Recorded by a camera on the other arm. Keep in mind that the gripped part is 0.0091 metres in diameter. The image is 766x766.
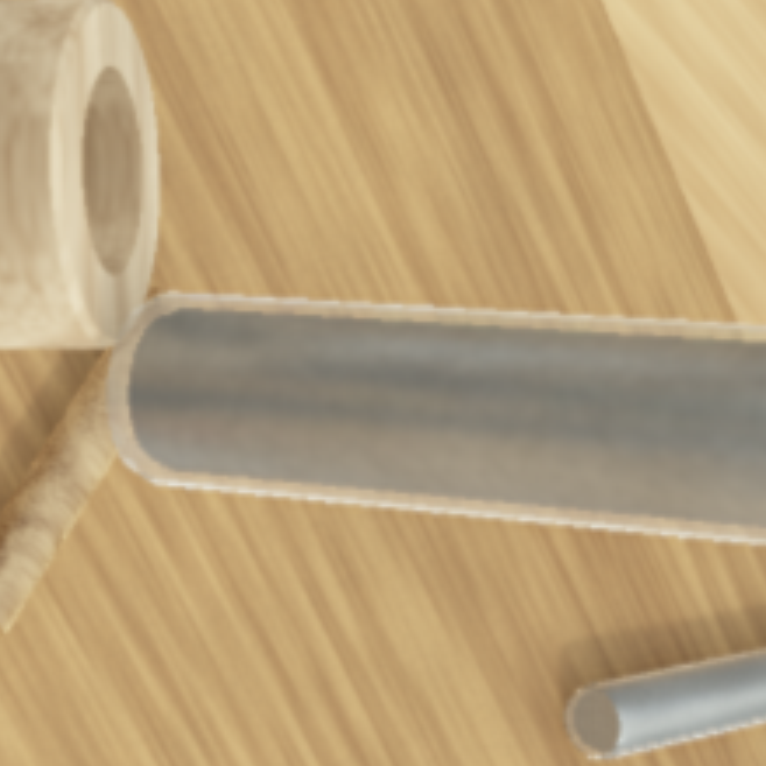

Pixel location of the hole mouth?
[113, 170]

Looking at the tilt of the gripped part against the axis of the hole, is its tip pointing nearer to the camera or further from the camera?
further

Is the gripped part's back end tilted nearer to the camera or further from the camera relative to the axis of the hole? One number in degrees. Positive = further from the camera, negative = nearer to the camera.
-13

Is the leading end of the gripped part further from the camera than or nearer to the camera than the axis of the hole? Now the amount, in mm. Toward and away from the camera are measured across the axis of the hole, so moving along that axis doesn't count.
1.9 mm further

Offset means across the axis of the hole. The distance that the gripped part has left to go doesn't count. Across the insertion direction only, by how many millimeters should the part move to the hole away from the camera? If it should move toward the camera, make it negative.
-1.9 mm

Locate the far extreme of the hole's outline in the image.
[142, 174]

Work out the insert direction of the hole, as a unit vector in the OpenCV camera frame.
[-0.93, 0.03, 0.37]

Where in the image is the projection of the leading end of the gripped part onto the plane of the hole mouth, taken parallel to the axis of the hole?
[127, 386]

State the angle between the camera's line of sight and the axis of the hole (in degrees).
73

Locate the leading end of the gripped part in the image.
[149, 386]

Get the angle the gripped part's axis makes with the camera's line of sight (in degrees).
61

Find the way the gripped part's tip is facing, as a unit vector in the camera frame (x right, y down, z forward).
[-0.82, -0.01, 0.57]

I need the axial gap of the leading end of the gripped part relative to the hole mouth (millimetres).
1.1

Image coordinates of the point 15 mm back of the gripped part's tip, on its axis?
[443, 409]

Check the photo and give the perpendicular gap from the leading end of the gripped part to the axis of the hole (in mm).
10.5

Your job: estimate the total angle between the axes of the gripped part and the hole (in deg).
13
